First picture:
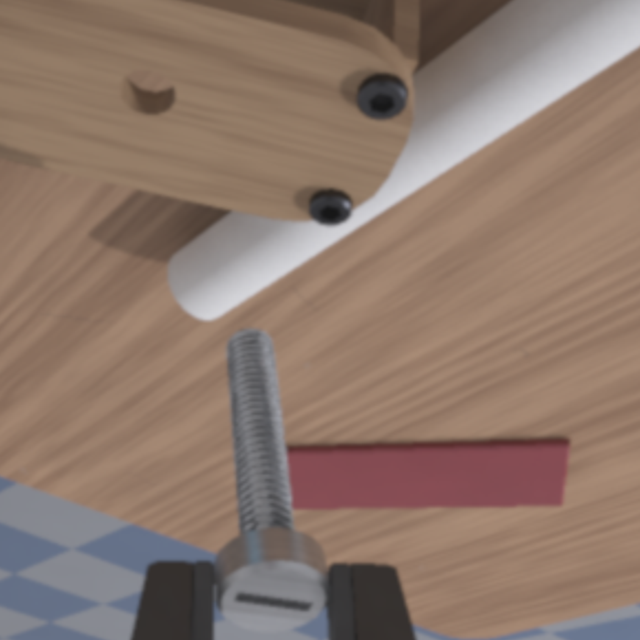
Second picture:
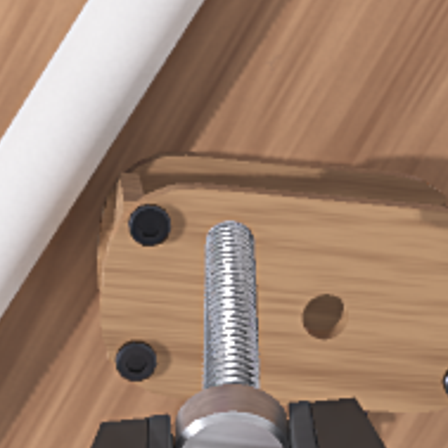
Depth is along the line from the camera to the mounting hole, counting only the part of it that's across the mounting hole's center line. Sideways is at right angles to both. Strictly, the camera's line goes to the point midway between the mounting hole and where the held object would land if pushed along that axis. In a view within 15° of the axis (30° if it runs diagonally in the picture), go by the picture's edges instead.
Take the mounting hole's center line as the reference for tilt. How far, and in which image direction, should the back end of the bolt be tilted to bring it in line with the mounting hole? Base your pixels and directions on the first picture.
6° to the left
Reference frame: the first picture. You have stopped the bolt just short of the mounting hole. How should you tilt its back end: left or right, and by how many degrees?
Left, 6°
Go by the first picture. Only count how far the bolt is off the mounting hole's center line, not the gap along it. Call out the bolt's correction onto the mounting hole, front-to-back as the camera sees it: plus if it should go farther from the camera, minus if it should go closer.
-17.0 mm
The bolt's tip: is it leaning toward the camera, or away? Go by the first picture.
away
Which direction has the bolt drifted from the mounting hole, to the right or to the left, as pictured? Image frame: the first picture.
It has drifted to the right.
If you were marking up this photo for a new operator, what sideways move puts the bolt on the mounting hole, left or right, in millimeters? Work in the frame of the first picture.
Left, 16.2 mm
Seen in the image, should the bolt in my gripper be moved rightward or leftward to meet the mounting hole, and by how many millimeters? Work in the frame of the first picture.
Leftward, 16.2 mm
